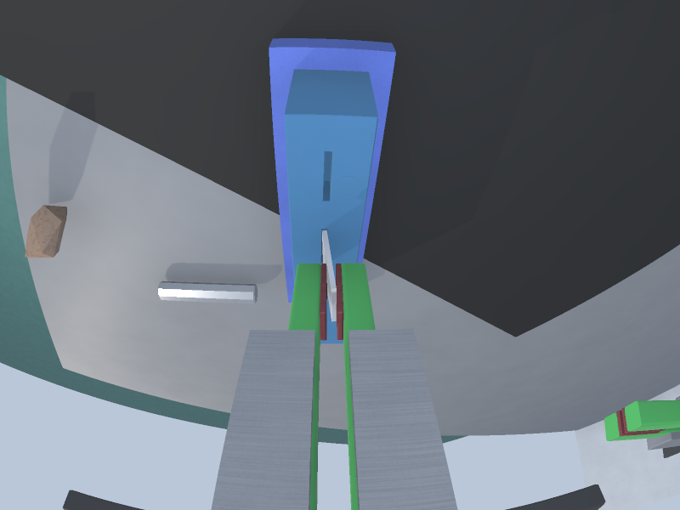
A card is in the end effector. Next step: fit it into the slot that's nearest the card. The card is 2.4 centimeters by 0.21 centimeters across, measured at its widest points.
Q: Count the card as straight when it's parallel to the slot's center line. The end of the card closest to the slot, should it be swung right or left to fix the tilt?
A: It should be swung right.
